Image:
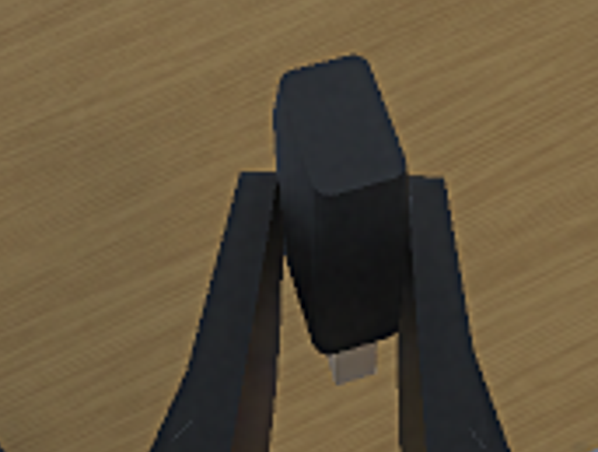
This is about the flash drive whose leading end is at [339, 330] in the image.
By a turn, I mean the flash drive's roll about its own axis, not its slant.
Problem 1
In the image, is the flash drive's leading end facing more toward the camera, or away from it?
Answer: Away
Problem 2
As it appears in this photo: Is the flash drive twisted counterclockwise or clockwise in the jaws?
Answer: Counterclockwise
